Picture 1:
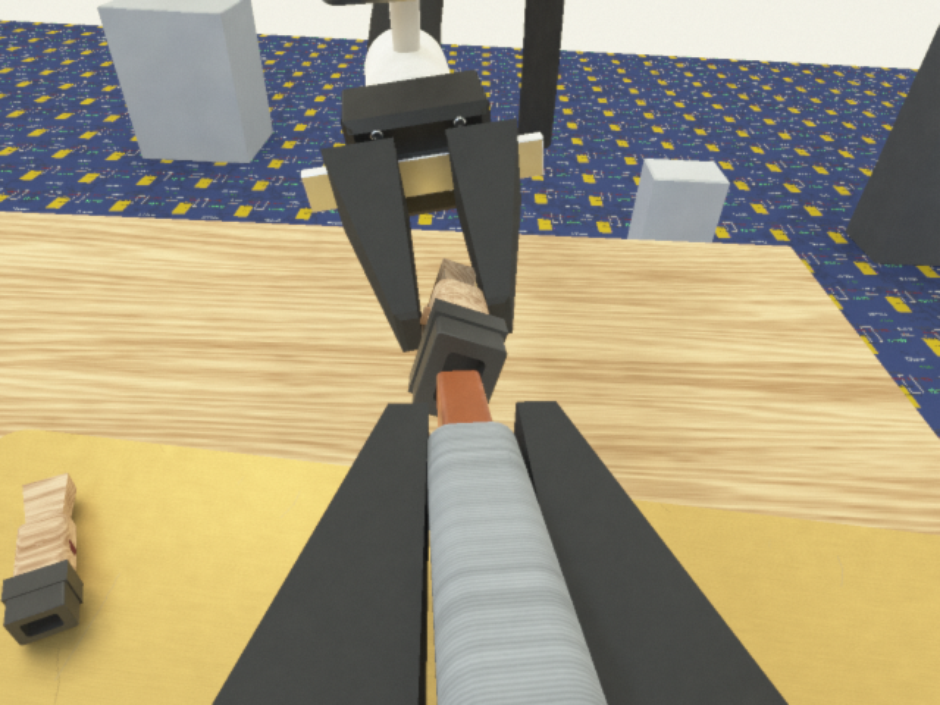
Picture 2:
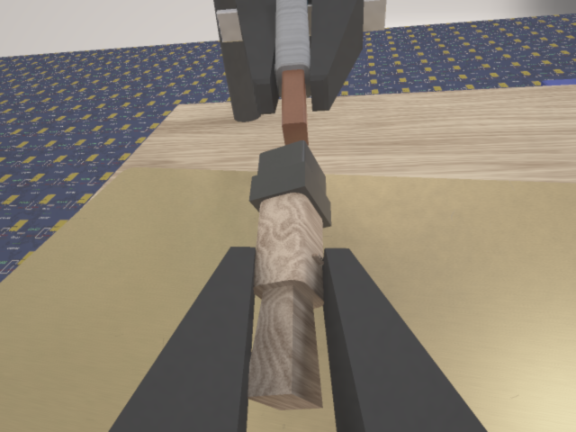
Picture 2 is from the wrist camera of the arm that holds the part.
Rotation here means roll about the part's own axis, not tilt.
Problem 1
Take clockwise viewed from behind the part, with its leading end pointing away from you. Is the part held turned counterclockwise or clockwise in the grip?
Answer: counterclockwise
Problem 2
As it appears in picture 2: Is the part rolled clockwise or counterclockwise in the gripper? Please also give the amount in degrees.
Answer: 28 deg counterclockwise
